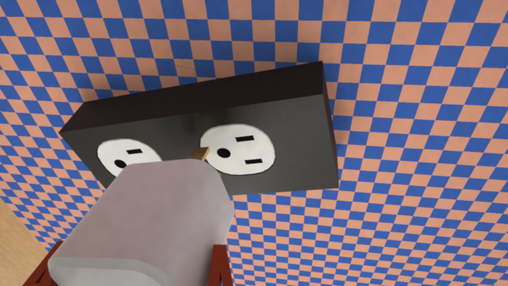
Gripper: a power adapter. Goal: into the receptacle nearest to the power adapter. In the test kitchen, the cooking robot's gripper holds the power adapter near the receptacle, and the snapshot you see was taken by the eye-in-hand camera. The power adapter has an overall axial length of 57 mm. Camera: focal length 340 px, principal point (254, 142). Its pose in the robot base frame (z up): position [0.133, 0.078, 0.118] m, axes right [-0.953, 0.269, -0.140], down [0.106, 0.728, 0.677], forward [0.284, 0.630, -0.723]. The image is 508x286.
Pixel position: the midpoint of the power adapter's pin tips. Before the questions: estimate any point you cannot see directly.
(196, 162)
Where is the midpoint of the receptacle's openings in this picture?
(237, 151)
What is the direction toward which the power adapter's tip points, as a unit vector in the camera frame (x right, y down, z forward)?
[0.23, -0.58, 0.78]
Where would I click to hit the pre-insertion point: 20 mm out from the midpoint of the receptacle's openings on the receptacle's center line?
(227, 190)
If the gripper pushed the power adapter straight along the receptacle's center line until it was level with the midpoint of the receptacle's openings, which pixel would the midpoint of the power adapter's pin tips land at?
(201, 149)
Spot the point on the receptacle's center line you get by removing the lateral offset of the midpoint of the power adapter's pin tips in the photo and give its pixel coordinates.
(233, 164)
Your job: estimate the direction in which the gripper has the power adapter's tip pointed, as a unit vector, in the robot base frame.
[-0.06, 0.13, -0.99]
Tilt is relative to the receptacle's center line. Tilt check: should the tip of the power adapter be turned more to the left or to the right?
left
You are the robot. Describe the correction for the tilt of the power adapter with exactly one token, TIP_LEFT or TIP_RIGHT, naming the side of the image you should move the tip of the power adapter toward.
TIP_LEFT
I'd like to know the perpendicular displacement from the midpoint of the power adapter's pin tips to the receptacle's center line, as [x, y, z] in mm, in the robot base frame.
[-14.6, 3.3, 0.0]
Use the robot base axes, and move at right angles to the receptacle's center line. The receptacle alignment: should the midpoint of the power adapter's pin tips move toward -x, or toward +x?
-x
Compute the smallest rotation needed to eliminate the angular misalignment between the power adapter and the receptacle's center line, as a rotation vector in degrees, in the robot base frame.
[-7, -3, 0]
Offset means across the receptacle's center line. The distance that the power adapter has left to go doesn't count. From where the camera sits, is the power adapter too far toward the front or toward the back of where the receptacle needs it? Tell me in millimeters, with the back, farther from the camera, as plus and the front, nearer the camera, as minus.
+5 mm
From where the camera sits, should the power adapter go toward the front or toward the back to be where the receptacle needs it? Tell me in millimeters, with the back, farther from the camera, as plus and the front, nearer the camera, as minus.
-5 mm
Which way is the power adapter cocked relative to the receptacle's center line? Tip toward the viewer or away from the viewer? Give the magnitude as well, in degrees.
Away, 4.5 deg
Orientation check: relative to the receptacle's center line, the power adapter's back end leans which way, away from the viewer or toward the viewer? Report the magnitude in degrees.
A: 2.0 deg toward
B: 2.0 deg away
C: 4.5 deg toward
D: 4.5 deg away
C
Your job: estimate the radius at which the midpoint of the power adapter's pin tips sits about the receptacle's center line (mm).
15 mm
